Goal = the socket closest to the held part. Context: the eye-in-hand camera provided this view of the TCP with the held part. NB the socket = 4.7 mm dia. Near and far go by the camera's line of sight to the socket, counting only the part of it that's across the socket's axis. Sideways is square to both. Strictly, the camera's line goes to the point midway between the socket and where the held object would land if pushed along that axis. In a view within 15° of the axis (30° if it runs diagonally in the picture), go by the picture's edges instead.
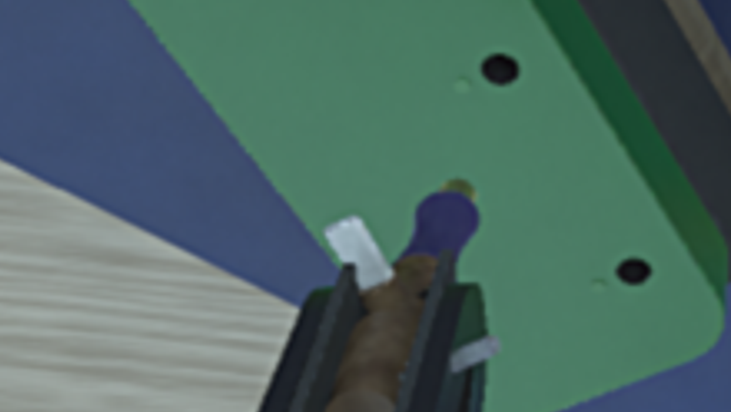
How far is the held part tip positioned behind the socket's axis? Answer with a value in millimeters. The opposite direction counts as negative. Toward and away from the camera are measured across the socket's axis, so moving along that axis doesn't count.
2
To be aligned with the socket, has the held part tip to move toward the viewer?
yes
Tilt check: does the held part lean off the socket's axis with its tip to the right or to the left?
right
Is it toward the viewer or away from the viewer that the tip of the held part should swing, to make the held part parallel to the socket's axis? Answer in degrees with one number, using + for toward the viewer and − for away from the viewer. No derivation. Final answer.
9
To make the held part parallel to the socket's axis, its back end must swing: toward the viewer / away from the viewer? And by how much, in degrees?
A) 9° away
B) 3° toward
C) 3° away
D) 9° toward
A
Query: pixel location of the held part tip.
[458, 192]
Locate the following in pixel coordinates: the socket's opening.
[500, 69]
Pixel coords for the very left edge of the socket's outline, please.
[481, 65]
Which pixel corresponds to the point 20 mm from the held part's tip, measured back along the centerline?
[416, 291]
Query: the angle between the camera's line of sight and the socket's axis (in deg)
35
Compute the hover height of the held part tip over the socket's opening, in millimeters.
22
